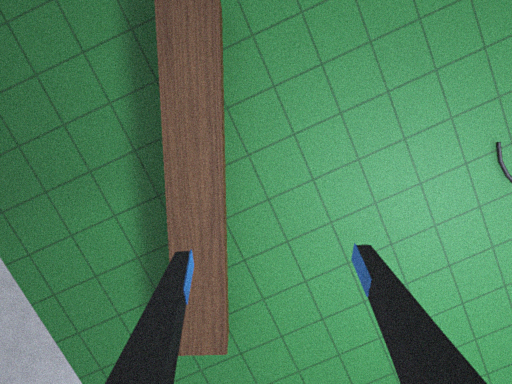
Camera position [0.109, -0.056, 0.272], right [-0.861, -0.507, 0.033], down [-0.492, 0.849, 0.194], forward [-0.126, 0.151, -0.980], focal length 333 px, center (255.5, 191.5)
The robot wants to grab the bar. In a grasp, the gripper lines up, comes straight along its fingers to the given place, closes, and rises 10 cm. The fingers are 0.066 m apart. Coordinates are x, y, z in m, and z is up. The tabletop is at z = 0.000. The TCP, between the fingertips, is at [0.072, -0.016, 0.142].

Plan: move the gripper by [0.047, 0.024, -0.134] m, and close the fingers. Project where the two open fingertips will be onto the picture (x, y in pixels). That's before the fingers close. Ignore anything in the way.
[153, 189] and [235, 186]

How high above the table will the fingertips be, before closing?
0.007 m

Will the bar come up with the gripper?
Yes.

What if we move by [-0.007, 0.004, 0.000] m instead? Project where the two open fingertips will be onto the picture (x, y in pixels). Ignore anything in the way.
[202, 273] and [360, 267]

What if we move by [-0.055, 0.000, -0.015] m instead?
[300, 299] and [437, 293]

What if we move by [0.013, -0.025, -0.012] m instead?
[198, 184] and [351, 179]

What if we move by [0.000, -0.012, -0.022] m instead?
[212, 217] and [352, 212]
